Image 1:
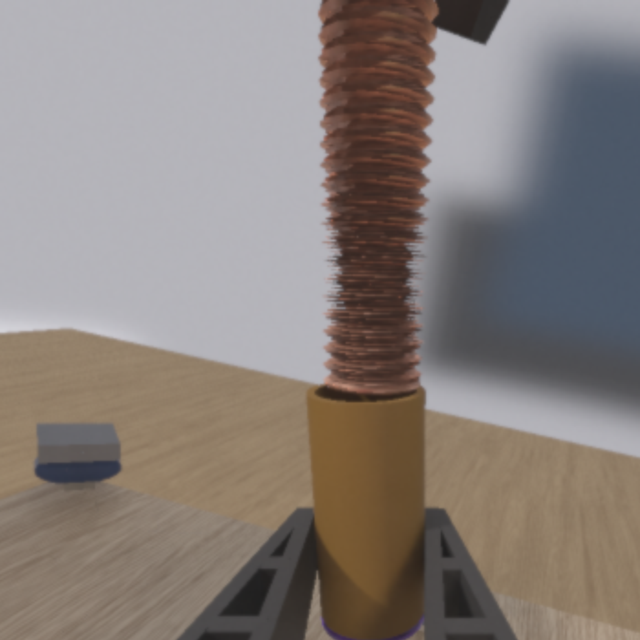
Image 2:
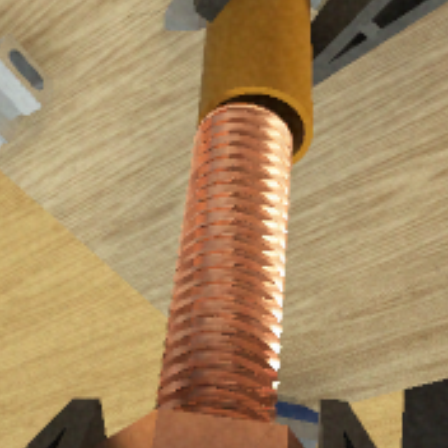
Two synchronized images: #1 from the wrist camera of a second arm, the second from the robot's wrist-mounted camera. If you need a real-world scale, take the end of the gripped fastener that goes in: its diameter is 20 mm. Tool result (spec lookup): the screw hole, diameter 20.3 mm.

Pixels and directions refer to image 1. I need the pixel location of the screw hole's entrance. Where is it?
(366, 390)
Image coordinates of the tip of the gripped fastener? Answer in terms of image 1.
(372, 385)
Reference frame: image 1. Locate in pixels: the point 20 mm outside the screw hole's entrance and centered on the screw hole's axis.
(362, 284)
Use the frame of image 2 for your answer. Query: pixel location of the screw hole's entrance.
(254, 133)
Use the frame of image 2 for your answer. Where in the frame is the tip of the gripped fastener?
(244, 138)
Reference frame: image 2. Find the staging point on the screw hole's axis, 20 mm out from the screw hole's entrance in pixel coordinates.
(252, 209)
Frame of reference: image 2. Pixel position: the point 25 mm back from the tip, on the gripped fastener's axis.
(234, 233)
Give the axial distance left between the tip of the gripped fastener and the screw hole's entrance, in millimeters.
1
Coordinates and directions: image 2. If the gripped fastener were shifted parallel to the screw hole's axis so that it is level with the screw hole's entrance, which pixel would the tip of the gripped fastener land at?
(244, 136)
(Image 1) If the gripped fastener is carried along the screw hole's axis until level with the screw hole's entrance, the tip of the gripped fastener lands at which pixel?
(372, 388)
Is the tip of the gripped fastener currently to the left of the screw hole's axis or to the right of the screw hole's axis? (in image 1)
right
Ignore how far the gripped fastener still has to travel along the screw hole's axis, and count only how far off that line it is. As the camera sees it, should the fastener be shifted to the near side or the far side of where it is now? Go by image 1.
the near side
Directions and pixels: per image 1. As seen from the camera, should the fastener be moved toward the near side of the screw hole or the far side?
near
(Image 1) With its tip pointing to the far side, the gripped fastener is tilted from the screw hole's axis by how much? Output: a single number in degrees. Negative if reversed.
-1
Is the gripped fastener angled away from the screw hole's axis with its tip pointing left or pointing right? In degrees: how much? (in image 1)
2 degrees left
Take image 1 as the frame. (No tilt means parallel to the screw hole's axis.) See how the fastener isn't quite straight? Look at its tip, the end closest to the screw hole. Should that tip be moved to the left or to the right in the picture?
Right
